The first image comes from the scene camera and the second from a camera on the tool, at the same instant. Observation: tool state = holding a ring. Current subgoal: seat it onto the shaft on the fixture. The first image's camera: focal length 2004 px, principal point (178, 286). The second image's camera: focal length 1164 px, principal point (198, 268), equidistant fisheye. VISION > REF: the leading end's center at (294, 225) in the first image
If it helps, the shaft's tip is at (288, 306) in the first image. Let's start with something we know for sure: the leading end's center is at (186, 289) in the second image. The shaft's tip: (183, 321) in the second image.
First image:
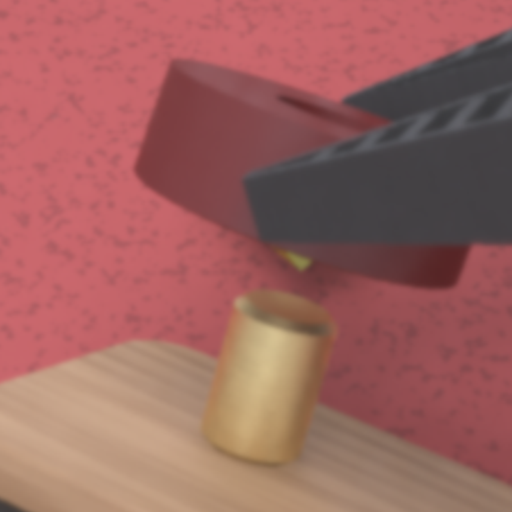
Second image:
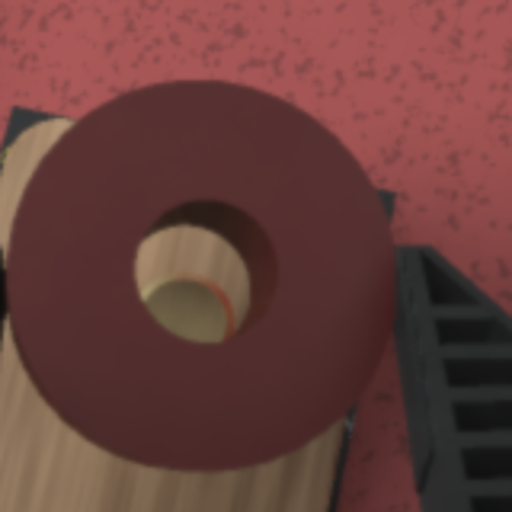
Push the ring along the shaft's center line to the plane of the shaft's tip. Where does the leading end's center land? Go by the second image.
(182, 306)

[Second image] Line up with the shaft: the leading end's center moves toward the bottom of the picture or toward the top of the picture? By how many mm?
2.2 mm down

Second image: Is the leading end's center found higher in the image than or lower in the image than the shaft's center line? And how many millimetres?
2.2 mm higher

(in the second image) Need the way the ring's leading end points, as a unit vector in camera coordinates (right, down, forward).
[-0.17, 0.16, 0.97]

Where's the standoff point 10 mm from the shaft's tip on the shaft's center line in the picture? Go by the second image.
(187, 308)

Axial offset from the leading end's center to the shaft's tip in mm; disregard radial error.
11.1 mm

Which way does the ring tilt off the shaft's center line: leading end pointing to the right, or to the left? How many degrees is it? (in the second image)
6° left

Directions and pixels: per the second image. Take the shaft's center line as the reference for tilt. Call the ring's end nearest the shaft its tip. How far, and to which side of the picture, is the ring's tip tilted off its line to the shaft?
6° to the left

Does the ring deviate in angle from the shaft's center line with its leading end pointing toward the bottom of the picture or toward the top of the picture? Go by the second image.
up

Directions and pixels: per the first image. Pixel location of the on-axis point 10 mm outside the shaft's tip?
(308, 237)

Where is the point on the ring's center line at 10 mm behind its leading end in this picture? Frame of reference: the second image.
(199, 277)

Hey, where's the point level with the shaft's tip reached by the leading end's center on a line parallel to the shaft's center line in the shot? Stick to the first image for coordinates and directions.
(273, 301)

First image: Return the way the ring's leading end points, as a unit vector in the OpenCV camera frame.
[-0.33, 0.92, 0.20]
